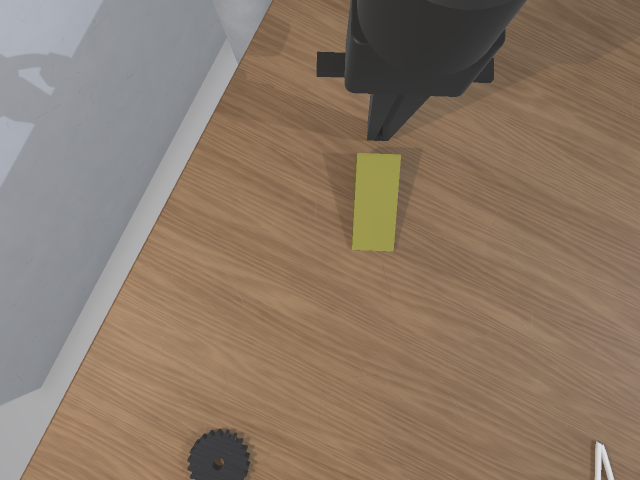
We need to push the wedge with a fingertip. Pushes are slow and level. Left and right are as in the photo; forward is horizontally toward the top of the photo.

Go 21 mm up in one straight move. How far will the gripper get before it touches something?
All the way
